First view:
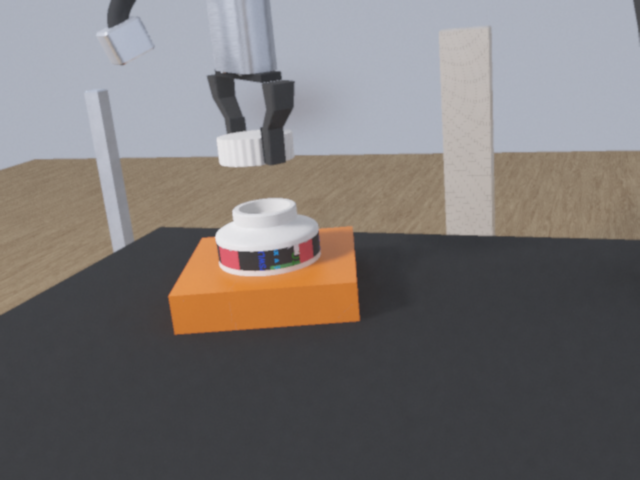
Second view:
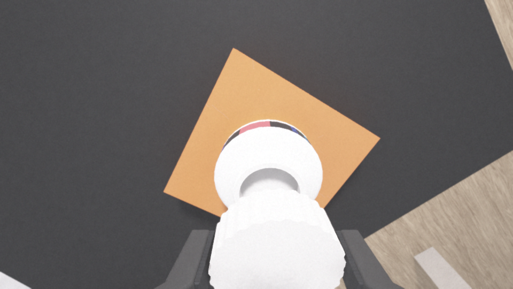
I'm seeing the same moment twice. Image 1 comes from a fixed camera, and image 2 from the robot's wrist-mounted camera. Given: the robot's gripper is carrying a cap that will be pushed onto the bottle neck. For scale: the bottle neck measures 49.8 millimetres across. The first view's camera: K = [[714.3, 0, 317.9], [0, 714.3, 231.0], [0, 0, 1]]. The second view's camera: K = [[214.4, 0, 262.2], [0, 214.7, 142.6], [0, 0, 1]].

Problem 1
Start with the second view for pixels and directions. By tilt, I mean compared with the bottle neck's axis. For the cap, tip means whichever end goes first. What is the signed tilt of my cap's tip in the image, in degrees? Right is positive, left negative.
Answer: -2.1°
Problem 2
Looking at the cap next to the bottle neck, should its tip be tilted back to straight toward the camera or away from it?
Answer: Its tip should be tilted back away from the camera.
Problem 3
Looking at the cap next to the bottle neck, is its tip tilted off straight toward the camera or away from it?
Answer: Its tip is tilted off toward the camera.
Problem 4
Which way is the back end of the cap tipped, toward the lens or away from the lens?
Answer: Away from the lens
